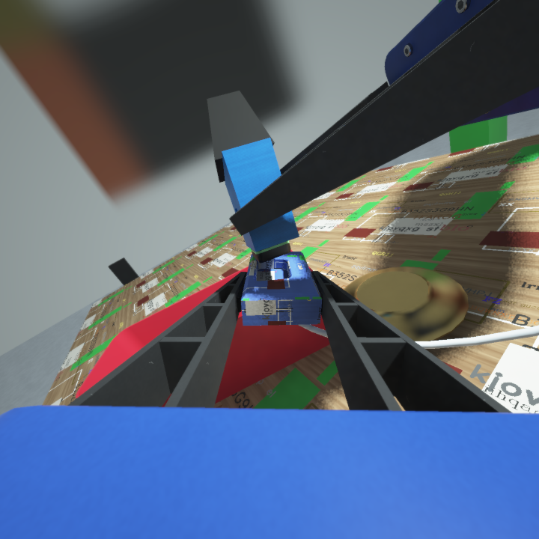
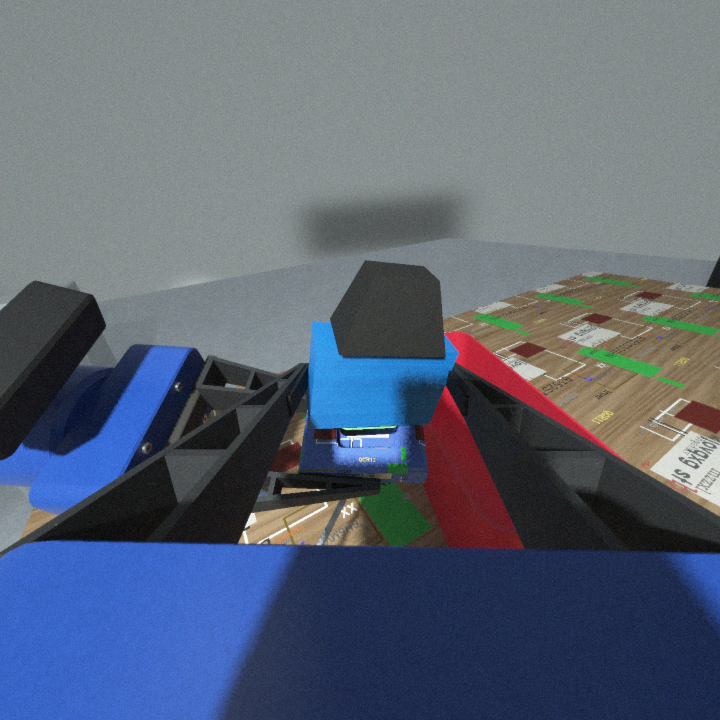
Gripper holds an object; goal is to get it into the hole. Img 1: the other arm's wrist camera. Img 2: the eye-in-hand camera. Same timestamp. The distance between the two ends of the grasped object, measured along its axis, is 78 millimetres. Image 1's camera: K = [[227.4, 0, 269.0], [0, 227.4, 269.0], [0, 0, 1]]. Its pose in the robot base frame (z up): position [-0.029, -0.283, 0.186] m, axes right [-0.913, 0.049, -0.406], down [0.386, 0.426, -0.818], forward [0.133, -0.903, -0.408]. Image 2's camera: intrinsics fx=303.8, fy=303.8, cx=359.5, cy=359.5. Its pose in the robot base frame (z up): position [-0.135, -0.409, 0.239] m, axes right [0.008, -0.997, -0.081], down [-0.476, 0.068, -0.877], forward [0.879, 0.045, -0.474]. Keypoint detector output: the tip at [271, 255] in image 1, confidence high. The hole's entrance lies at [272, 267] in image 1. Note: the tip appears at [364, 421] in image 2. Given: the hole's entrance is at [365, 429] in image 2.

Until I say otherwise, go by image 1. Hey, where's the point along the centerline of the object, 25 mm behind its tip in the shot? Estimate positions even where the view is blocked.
[257, 211]
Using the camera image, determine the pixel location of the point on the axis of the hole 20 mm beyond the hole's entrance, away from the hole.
[271, 233]
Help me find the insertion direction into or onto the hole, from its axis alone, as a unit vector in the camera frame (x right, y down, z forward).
[0.02, 0.92, 0.39]
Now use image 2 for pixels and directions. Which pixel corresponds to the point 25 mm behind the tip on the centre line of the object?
[374, 383]
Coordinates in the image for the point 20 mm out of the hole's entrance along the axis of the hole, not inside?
[364, 409]
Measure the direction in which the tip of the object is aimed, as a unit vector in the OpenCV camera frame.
[-0.16, 0.81, 0.56]
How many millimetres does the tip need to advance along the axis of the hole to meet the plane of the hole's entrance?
7.7 mm
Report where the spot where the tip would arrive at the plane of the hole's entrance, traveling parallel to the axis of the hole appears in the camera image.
[365, 428]
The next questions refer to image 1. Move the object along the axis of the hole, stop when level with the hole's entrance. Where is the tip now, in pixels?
[271, 267]
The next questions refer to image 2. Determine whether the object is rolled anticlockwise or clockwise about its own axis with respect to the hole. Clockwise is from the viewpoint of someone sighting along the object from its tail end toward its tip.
Anticlockwise
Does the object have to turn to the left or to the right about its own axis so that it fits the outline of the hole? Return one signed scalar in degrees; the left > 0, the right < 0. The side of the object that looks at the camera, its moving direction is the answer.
12
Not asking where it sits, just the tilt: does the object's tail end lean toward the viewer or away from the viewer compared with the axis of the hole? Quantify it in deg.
16 degrees away
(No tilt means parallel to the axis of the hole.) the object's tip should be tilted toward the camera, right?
no
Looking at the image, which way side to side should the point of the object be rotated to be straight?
Right
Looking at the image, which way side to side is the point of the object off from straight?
Left
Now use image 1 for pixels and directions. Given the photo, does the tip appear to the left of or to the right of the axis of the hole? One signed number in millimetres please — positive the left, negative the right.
0.4
